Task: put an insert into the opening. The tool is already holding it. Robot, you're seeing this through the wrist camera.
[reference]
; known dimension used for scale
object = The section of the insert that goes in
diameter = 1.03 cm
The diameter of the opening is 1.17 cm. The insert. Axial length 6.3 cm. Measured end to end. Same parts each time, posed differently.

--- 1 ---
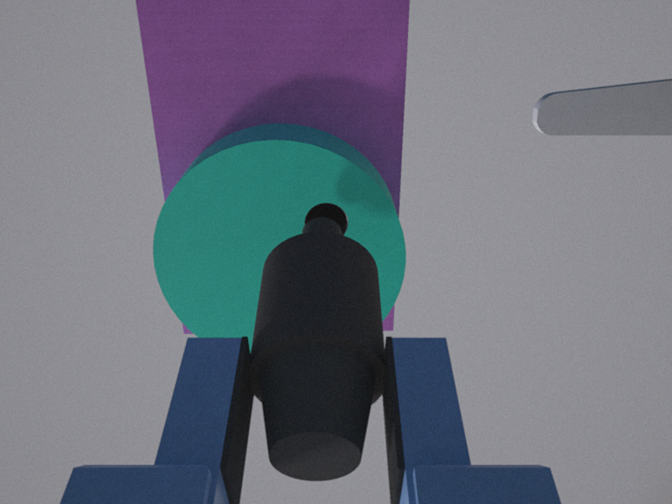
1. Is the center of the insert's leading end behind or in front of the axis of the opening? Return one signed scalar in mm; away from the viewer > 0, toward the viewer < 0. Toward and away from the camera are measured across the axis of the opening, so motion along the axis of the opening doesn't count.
-2.8
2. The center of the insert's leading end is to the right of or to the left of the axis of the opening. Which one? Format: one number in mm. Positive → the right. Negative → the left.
-1.2
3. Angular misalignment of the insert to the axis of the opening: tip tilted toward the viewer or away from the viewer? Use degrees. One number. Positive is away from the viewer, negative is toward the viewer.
-14
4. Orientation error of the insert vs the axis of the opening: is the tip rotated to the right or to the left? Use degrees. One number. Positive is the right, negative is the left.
+1
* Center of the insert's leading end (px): x=321, y=232
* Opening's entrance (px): x=326, y=223
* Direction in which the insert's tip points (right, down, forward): [0.00, -0.65, 0.76]
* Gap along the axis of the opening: 12.7 mm

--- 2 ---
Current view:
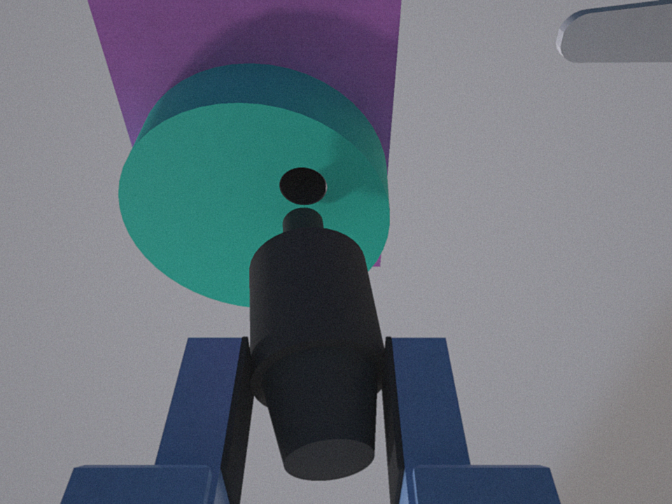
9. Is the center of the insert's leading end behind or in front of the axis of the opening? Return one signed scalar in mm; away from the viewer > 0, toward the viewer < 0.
+5.4
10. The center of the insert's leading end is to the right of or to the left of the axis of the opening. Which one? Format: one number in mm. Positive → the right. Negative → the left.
+0.7
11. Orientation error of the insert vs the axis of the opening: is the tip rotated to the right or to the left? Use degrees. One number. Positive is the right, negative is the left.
-8
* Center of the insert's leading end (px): x=302, y=222
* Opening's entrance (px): x=303, y=186
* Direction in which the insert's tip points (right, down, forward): [-0.12, -0.70, 0.70]
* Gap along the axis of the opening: 7.5 mm

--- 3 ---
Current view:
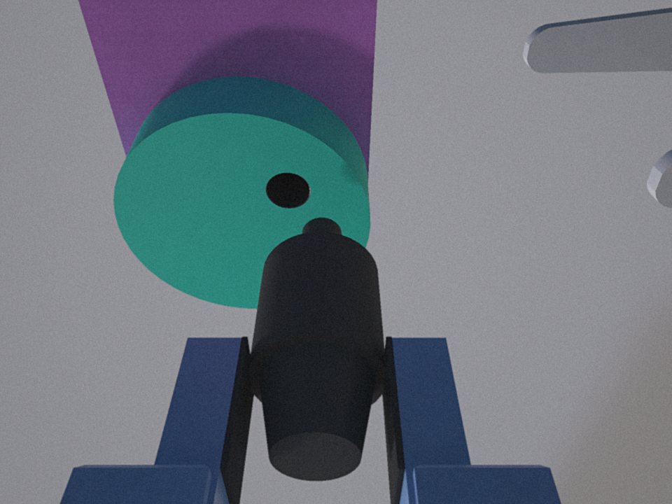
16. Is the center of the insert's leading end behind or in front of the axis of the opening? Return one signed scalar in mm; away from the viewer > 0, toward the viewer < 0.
+1.8
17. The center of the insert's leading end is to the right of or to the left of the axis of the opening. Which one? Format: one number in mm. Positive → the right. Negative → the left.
+9.6
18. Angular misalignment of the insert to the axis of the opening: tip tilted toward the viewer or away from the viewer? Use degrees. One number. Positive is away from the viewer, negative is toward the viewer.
+3
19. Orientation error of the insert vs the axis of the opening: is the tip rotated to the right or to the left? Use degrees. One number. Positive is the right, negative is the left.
0
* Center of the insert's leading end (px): x=321, y=232
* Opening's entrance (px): x=288, y=191
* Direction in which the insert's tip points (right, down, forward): [0.00, -0.65, 0.76]
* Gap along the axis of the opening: 14.2 mm
